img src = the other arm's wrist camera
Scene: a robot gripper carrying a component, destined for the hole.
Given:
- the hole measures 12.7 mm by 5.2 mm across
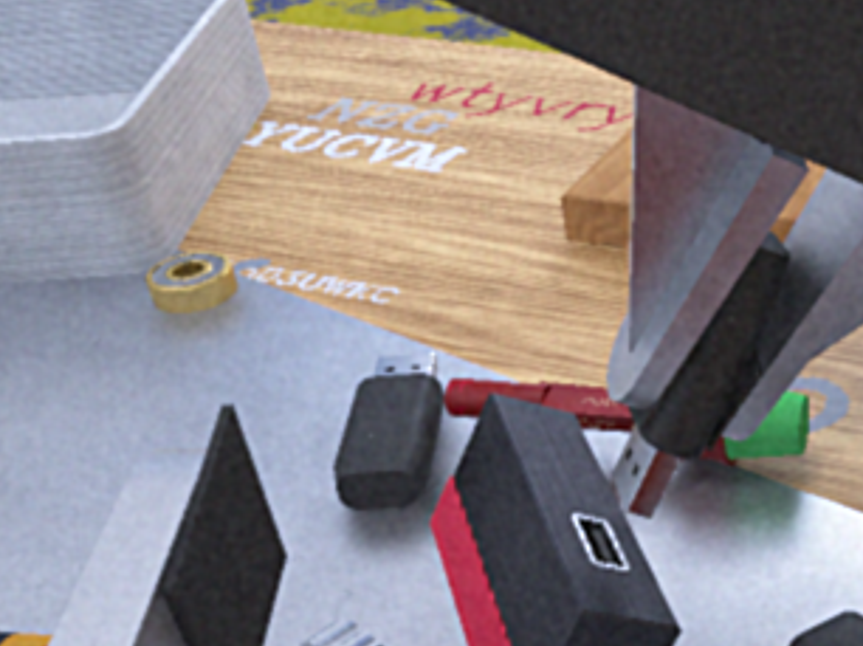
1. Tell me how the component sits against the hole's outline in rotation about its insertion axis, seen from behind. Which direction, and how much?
Clockwise, 6.6 degrees

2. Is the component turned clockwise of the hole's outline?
Yes.

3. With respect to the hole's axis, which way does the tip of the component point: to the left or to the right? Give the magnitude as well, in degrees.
0.6° right

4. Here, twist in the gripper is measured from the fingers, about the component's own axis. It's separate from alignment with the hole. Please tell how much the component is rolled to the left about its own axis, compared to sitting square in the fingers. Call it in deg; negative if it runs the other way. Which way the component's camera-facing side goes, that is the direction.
0.0

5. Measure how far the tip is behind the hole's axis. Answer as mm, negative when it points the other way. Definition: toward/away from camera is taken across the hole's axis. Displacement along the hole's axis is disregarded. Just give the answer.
-2.5

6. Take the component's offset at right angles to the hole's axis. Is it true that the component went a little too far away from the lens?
No

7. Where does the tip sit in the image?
[630, 497]

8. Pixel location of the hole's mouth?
[599, 541]

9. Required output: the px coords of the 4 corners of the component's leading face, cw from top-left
[610, 474], [636, 482], [651, 520], [625, 512]

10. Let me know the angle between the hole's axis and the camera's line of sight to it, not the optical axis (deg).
62.8

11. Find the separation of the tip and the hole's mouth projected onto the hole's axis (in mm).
10.5

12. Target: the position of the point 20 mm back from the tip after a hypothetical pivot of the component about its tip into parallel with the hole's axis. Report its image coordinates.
[684, 388]

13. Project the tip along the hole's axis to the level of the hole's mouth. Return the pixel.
[603, 551]

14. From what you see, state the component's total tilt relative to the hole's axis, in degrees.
2.3
